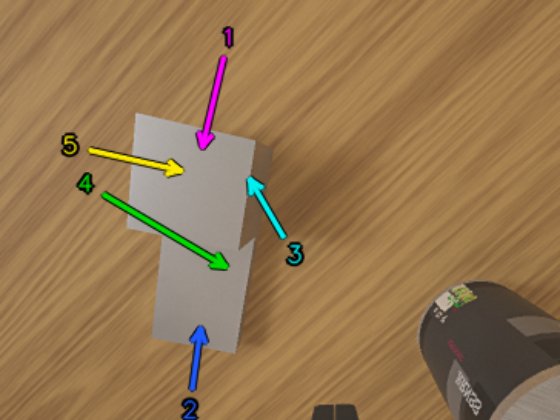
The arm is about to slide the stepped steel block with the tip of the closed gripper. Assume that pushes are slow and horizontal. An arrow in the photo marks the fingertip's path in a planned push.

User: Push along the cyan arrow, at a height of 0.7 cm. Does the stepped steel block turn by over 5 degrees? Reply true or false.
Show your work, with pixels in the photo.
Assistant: The push goes from (283, 236) to (250, 179).
In the photo, it goes mostly up.
The center of mass is at (207, 216). Projected to the push's height, it's at (215, 213).
The push's line passes right of the center of mass.
Pushing up, right of the center of mass, turns it counterclockwise.
Answer: true
